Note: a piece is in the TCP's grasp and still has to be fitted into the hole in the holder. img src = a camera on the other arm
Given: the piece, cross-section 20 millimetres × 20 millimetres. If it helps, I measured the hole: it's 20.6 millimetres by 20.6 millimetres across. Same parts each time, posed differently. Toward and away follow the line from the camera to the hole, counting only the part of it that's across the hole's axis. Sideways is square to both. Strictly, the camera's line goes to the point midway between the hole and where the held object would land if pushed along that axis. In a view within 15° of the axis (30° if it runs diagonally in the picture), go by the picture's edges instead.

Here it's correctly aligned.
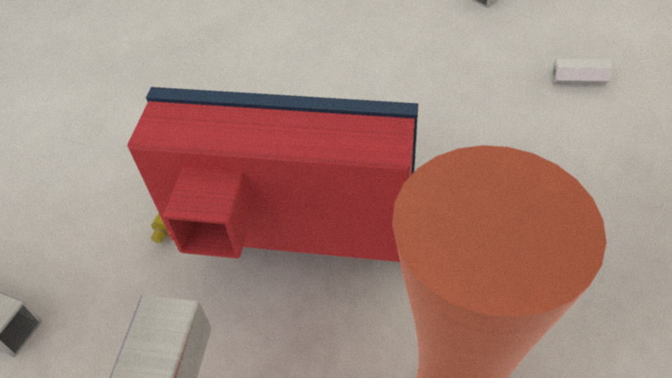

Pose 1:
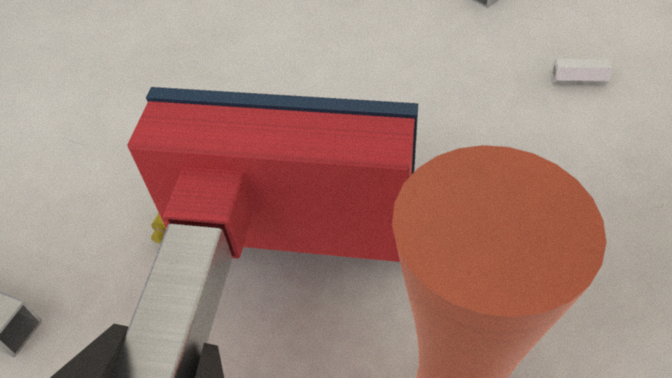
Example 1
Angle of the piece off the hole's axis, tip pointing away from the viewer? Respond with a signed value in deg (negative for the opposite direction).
0.0
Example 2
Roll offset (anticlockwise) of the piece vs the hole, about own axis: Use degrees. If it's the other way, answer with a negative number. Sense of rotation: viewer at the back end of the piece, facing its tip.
0.0
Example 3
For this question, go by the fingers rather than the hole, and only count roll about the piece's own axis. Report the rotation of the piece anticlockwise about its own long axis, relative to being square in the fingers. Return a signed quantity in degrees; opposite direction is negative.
19.2
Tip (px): x=200, y=242
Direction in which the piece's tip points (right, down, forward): [0.14, -0.78, 0.61]

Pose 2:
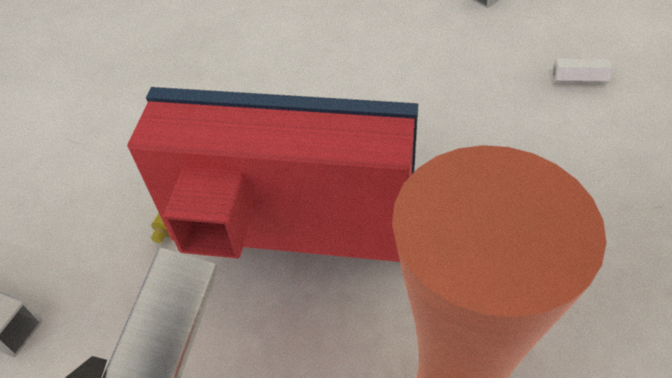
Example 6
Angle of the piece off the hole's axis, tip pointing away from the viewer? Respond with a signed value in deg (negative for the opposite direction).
-2.7
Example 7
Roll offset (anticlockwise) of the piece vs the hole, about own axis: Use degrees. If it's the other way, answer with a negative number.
-17.7
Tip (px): x=186, y=268
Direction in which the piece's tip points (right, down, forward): [0.19, -0.79, 0.58]

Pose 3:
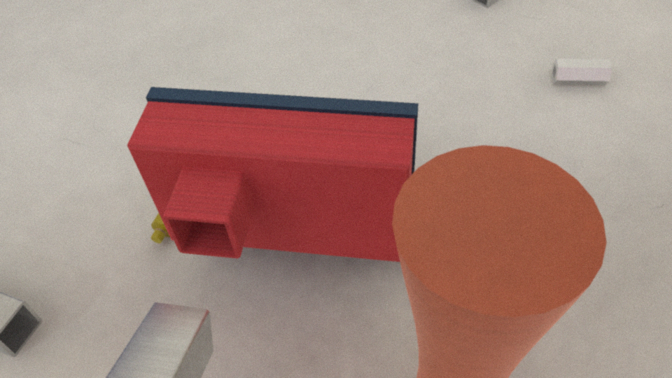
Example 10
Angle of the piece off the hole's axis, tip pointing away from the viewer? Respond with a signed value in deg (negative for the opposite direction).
20.6
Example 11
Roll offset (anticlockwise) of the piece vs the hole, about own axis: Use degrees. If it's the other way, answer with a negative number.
-1.6
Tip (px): x=183, y=328
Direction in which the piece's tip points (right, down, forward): [0.15, -0.48, 0.86]

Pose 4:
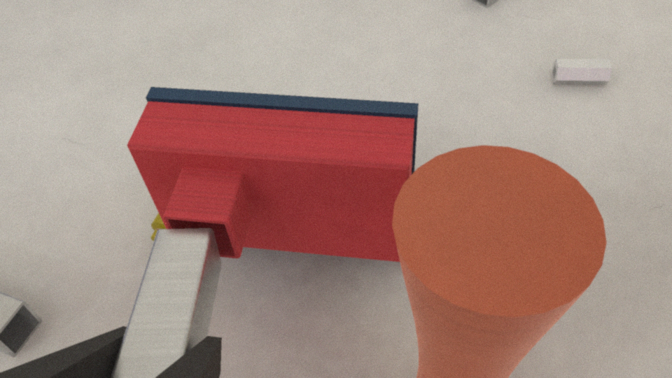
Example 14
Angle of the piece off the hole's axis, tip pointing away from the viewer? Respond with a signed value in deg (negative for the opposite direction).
12.2
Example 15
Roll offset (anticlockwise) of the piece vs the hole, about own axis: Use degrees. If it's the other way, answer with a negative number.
0.1
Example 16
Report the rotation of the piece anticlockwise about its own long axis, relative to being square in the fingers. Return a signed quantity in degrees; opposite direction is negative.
0.7
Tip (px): x=190, y=248
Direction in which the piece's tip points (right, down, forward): [0.01, -0.66, 0.75]

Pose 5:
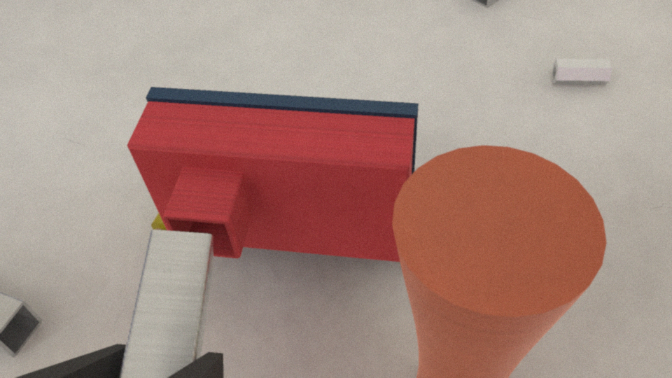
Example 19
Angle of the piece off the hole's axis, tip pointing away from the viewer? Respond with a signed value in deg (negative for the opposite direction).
3.9
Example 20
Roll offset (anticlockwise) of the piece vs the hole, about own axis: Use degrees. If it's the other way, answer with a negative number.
-11.9
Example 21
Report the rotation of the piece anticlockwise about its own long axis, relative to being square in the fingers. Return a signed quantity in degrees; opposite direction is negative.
-17.7
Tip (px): x=183, y=248
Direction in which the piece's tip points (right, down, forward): [-0.02, -0.78, 0.63]

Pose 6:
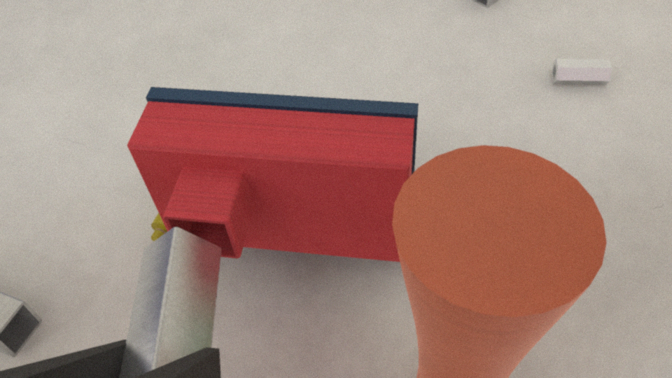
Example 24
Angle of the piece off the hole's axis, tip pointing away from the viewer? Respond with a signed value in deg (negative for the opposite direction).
4.1
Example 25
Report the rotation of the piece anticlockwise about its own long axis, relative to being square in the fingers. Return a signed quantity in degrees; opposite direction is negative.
26.7
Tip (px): x=182, y=249
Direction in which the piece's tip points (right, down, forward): [-0.04, -0.78, 0.63]

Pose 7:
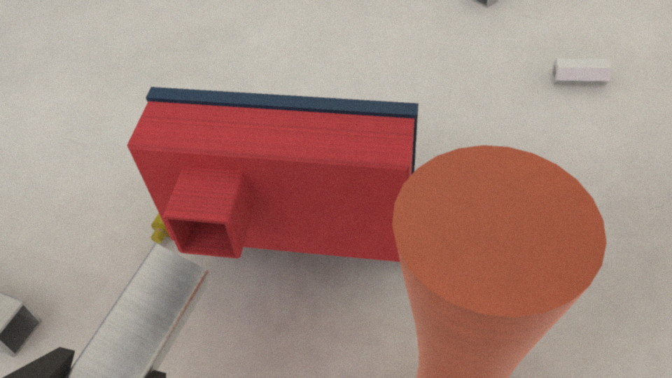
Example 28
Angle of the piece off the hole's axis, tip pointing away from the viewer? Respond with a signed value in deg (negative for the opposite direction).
-11.3
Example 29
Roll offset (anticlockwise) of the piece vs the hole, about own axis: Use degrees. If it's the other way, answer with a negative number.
-19.2
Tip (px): x=181, y=266
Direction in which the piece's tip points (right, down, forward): [0.41, -0.78, 0.48]
